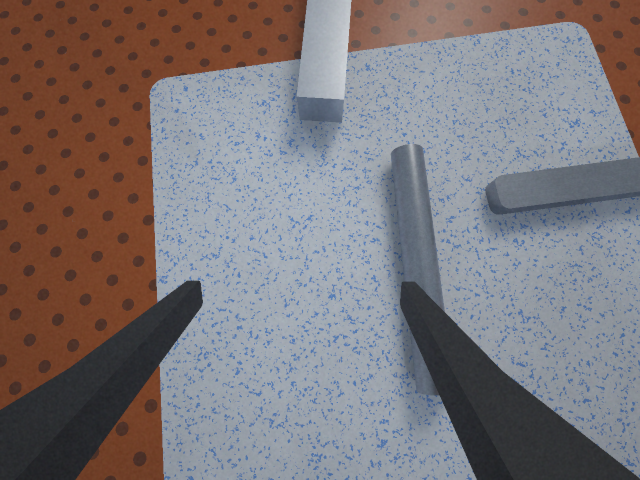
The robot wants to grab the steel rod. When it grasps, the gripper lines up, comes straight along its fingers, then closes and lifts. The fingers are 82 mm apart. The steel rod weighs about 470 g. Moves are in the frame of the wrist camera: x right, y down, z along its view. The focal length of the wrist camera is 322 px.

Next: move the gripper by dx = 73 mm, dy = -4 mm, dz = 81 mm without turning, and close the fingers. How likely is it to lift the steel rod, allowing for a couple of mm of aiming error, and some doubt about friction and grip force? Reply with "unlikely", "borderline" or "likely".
likely

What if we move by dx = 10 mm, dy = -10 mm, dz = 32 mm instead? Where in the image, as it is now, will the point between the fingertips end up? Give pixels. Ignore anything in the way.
(323, 263)

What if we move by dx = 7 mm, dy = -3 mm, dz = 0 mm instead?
(316, 284)
